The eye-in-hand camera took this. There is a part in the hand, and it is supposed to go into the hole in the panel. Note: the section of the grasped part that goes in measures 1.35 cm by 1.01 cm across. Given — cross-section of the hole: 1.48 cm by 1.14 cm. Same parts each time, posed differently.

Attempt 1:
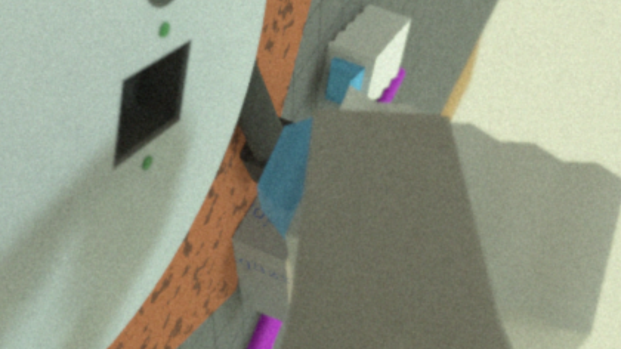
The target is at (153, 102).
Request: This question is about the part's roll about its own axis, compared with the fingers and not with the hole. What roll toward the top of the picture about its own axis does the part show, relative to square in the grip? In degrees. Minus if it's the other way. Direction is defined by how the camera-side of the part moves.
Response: -12.5
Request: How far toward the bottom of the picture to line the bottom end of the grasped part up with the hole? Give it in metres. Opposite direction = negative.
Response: -0.0022
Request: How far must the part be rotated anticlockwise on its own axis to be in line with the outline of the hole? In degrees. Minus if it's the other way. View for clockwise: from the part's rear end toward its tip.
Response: -34.4
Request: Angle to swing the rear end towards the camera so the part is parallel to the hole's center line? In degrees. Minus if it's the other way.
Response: 2.5
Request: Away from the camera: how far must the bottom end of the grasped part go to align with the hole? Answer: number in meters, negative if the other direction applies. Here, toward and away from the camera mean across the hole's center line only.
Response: -0.0052
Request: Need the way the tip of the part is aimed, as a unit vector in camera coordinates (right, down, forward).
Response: [-0.94, -0.30, 0.15]

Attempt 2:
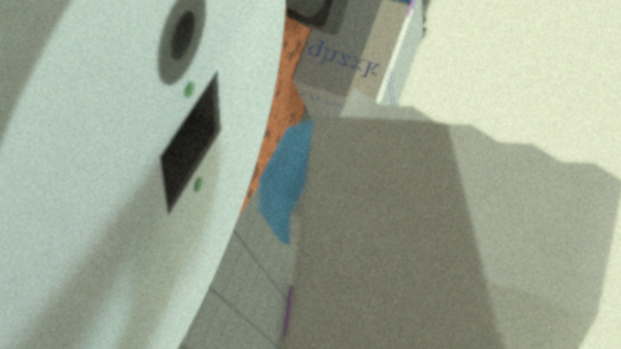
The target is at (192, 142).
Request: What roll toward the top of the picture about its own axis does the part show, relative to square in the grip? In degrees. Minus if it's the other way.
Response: 0.0
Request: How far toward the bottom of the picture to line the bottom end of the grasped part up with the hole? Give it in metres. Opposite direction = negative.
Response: 0.0000
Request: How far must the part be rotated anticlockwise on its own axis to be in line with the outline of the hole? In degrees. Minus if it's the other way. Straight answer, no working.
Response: 0.0
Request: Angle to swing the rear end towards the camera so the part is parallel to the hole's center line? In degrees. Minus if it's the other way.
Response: 0.0
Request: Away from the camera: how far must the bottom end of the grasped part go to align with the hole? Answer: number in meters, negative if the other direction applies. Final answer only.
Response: 0.0000
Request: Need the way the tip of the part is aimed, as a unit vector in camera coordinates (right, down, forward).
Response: [-0.94, -0.30, 0.15]

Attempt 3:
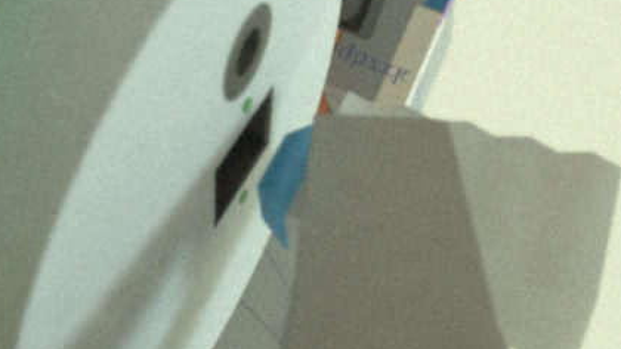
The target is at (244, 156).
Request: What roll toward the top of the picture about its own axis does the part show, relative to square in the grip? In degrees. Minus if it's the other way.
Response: 0.1
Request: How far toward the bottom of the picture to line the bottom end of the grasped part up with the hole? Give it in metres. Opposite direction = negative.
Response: -0.0009
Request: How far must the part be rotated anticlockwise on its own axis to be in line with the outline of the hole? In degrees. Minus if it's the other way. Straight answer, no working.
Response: 0.0
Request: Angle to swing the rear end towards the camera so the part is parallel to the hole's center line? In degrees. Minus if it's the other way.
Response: -4.7
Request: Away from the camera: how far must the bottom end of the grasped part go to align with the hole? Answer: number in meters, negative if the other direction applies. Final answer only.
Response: -0.0015
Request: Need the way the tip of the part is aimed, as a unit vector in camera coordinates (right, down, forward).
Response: [-0.95, -0.24, 0.21]

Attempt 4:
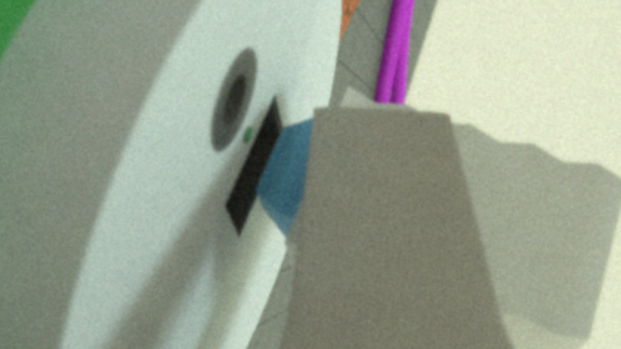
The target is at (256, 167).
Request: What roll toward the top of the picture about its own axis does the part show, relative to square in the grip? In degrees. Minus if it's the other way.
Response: -16.8
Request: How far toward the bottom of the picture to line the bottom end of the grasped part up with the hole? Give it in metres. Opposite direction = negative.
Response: 0.0005
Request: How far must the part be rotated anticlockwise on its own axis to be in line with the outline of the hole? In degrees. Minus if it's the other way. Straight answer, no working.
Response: 0.0
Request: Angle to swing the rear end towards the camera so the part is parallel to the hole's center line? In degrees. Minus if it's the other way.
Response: 0.0
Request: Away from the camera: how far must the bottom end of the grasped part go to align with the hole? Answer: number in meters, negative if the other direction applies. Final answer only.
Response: -0.0002
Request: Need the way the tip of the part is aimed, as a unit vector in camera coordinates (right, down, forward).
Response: [-0.94, -0.30, 0.15]

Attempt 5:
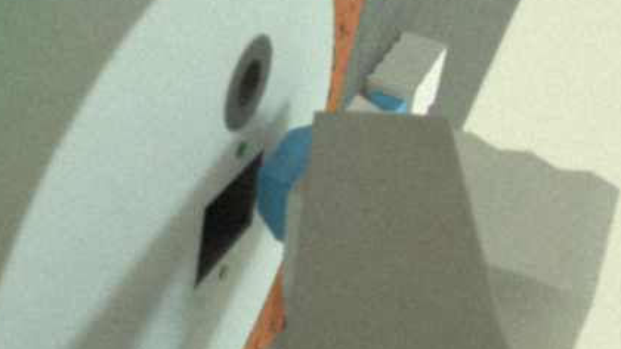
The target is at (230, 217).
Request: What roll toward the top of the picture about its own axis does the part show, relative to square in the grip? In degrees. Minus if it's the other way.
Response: 10.7
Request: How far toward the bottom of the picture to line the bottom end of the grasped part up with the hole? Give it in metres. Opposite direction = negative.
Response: 0.0075
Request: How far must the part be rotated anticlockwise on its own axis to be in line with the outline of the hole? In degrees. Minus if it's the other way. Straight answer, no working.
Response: -9.2
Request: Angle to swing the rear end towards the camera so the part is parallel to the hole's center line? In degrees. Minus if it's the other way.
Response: -0.6
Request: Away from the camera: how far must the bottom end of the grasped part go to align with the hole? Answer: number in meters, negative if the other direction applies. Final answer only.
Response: -0.0029
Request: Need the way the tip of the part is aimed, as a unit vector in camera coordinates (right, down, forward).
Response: [-0.93, -0.31, 0.21]

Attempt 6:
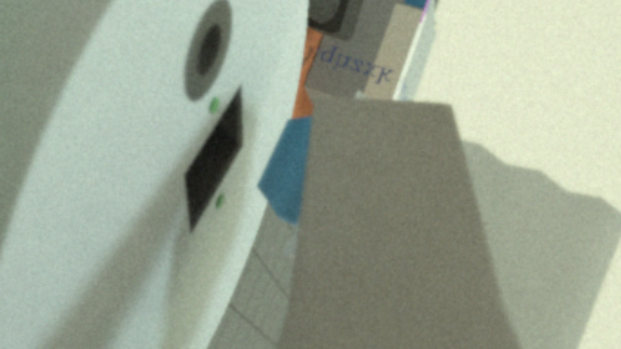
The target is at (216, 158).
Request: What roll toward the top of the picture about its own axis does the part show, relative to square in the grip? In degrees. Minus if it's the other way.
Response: -30.2
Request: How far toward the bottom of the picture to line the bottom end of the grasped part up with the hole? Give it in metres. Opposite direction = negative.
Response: 0.0026
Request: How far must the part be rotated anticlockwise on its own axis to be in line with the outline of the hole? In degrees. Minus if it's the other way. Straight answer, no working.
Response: -30.3
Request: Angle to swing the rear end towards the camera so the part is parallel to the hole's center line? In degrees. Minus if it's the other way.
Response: 7.1
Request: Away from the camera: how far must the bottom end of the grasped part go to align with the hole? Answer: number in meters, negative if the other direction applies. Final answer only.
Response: -0.0009
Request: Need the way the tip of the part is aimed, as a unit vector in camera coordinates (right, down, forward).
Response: [-0.91, -0.41, 0.03]

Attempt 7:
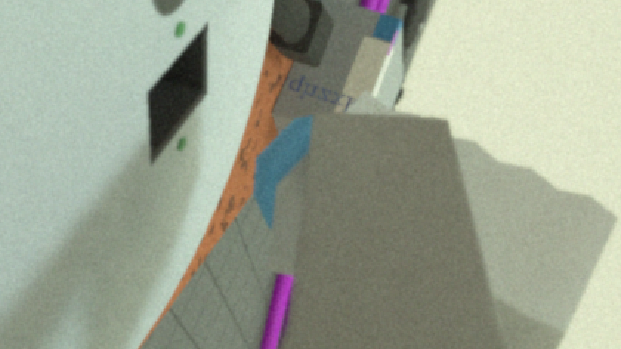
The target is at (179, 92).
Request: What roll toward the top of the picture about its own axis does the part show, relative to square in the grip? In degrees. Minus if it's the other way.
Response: 7.5
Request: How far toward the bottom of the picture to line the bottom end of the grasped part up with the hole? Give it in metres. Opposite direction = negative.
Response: -0.0039
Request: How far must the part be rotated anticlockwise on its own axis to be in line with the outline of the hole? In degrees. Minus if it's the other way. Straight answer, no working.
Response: 0.5
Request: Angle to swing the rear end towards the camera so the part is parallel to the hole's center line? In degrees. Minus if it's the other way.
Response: -6.3
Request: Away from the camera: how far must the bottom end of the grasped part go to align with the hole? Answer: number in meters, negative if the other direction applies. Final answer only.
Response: -0.0041
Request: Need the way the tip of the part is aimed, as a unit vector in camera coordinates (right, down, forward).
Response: [-0.87, -0.42, 0.26]

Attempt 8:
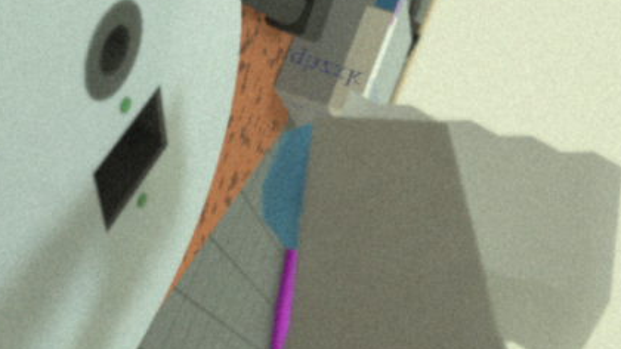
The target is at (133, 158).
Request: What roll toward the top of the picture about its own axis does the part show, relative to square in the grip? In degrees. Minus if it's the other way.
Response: 0.0
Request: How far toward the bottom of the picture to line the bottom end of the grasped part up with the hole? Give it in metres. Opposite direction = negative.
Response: 0.0039
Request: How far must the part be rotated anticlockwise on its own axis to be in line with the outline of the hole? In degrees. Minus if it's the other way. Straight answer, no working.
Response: 0.0
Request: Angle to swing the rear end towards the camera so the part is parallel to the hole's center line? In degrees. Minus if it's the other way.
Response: 3.0
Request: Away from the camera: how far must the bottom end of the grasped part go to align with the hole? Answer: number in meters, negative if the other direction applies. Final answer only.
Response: -0.0029
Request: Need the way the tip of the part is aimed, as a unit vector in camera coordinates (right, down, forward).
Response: [-0.96, -0.25, 0.10]
